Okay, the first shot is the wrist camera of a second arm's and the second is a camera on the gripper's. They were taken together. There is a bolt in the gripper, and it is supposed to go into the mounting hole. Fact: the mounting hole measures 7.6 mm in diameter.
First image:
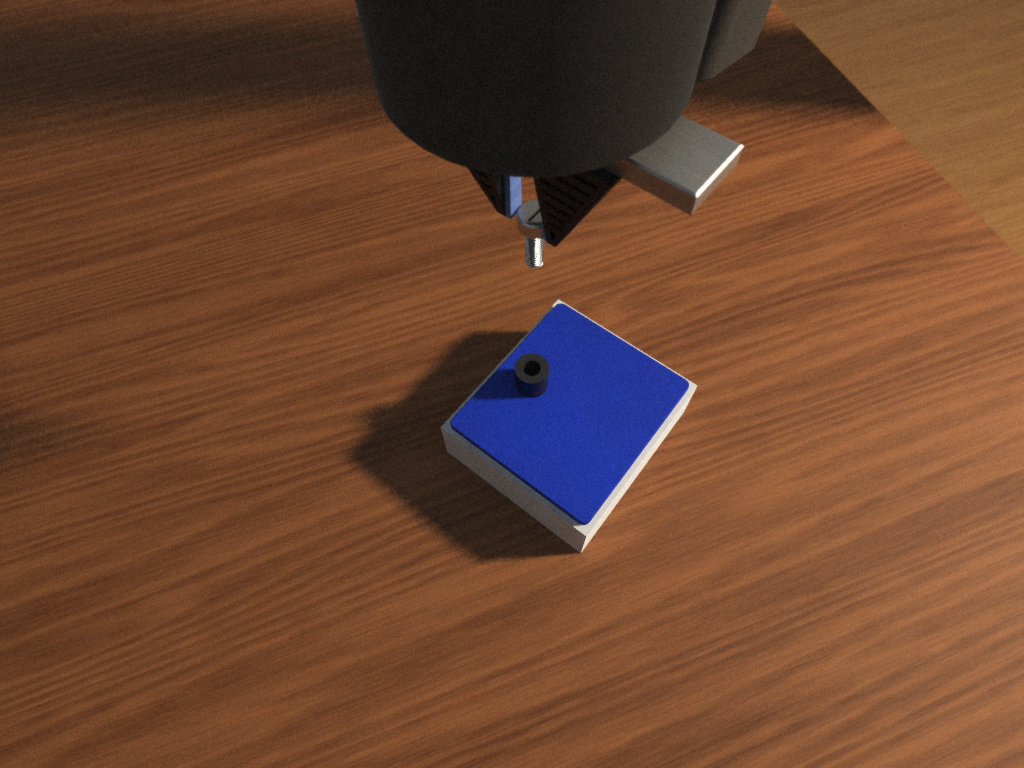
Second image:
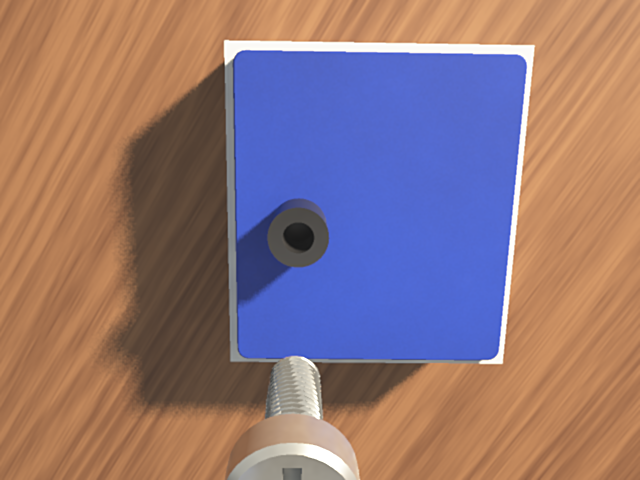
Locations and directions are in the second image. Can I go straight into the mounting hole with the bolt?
Yes. It's lined up and straight, so push it straight in.
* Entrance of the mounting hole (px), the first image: [531, 368]
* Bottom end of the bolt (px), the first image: [534, 261]
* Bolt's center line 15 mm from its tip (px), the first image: [535, 229]
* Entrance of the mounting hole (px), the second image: [298, 237]
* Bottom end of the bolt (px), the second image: [294, 378]
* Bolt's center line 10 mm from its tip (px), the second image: [293, 424]
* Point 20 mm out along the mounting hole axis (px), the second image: [297, 260]
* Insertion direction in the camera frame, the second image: [-0.01, -0.23, 0.97]
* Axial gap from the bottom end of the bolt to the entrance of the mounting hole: 70 mm
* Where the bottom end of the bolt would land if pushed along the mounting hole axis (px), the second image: [298, 238]
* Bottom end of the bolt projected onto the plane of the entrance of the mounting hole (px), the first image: [531, 368]
